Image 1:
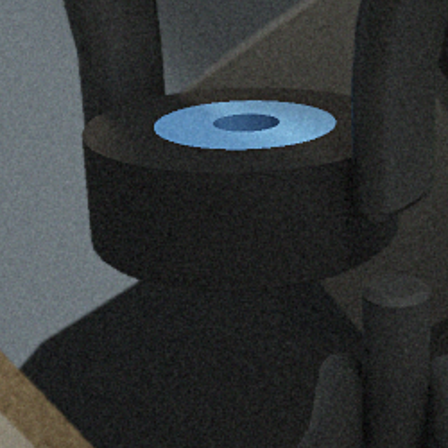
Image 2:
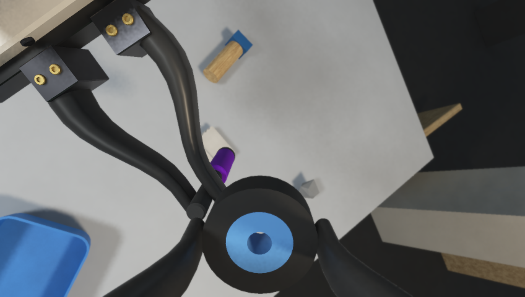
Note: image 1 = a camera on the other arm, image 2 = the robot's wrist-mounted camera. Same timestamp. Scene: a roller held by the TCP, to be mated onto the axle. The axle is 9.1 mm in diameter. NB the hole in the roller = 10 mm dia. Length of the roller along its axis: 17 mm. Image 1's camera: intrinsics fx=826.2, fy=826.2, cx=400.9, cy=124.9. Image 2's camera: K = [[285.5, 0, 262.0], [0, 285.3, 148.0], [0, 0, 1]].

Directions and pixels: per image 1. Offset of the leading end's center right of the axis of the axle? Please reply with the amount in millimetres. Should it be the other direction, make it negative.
-20.8

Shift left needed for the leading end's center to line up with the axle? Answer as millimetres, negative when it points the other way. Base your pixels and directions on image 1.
-20.8

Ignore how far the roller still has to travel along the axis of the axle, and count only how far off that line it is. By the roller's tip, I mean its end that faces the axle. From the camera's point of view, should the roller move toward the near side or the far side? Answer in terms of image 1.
Toward the near side.

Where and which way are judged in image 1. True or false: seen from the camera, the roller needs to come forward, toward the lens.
True

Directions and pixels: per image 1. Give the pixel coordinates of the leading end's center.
[249, 225]

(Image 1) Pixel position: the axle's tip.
[396, 285]

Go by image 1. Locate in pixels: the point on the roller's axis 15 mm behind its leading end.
[246, 133]

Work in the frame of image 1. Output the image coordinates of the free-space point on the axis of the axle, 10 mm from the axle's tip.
[396, 214]

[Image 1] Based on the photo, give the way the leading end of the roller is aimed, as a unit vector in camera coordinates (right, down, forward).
[-0.02, 0.96, 0.27]

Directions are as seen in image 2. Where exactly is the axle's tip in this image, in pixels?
[195, 213]

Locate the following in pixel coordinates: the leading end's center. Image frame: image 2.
[260, 223]

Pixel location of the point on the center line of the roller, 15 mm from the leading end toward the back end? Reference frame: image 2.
[259, 241]

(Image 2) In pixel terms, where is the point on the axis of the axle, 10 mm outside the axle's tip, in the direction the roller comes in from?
[190, 223]

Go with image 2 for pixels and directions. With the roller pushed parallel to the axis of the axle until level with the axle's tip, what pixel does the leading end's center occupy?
[260, 222]

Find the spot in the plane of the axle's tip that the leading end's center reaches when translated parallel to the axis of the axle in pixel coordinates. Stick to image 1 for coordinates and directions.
[250, 229]
